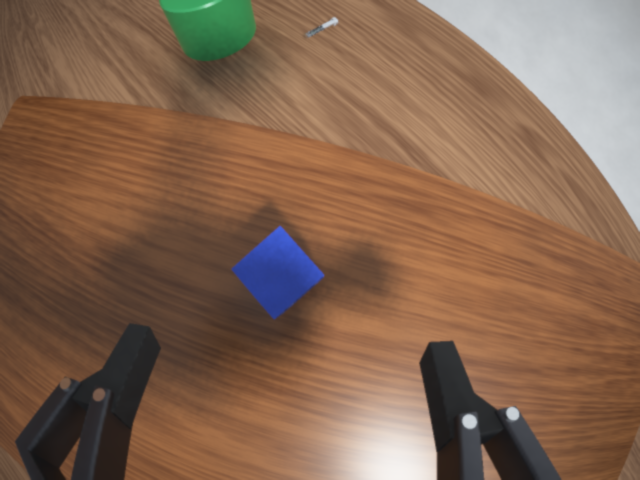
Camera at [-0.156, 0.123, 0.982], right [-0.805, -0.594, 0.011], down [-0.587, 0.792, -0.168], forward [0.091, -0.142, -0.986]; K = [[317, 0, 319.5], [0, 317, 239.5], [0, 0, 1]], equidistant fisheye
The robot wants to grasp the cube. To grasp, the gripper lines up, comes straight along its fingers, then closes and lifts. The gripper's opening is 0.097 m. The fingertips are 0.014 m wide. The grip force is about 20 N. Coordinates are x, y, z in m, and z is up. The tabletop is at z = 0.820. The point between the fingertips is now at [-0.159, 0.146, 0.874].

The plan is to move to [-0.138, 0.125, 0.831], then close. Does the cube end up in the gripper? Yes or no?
Yes
